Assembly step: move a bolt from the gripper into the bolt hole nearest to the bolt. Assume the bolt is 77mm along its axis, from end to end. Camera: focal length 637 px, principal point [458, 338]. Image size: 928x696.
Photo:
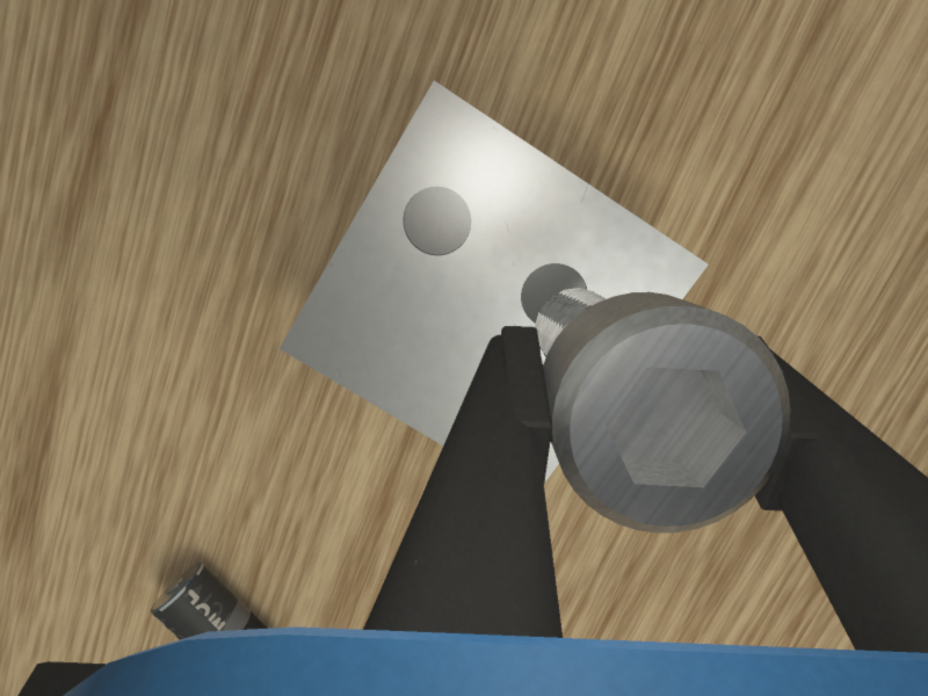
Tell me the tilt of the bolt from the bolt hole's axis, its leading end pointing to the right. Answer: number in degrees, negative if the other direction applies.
-1
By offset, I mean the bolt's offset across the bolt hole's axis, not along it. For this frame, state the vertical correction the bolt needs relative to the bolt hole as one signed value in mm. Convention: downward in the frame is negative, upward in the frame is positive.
-1.3 mm
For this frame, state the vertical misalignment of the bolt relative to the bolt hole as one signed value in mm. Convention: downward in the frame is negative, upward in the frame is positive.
+1.3 mm
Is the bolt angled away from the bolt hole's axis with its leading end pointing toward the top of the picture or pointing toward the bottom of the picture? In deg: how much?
Down, 5 degrees
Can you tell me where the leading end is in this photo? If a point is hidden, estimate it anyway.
[574, 327]
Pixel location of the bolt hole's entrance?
[554, 296]
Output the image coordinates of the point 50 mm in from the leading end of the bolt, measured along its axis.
[623, 376]
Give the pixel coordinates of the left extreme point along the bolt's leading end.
[537, 327]
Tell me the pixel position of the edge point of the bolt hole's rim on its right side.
[587, 296]
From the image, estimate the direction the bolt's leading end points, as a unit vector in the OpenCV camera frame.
[0.01, -0.18, 0.98]
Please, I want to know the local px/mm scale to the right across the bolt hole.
3.2
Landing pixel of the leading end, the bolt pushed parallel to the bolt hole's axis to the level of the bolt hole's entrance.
[554, 292]
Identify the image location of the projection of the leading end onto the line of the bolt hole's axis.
[573, 332]
